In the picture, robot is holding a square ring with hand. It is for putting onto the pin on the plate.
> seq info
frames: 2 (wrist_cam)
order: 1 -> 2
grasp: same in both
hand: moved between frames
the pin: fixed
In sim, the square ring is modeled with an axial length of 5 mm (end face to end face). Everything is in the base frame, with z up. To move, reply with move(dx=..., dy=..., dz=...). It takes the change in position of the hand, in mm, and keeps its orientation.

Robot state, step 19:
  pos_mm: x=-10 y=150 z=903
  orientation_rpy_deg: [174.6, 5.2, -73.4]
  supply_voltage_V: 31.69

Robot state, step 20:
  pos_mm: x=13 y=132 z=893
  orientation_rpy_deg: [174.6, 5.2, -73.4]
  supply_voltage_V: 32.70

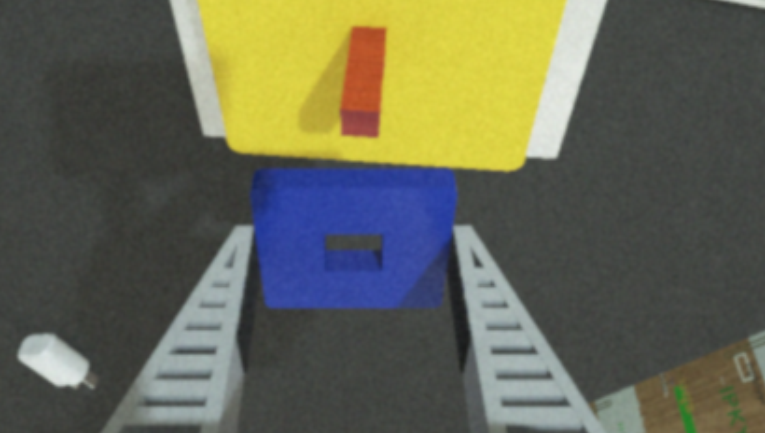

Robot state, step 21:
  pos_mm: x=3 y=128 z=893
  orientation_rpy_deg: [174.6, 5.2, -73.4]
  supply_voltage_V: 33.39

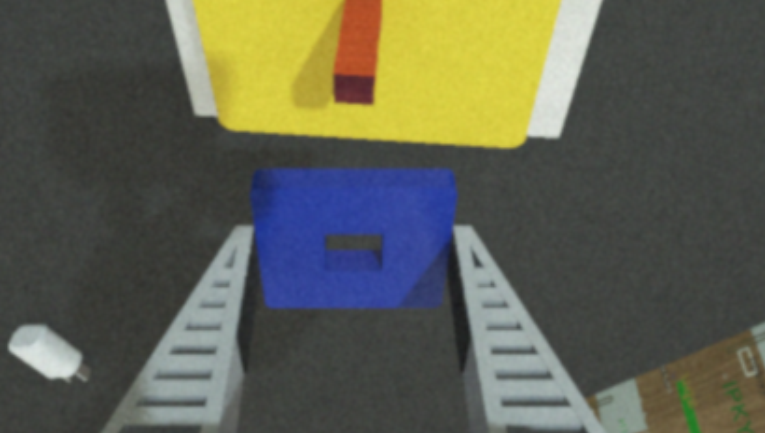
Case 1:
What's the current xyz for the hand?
x=3 y=128 z=893
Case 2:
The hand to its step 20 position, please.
move(dx=10, dy=4, dz=0)
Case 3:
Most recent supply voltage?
33.39 V
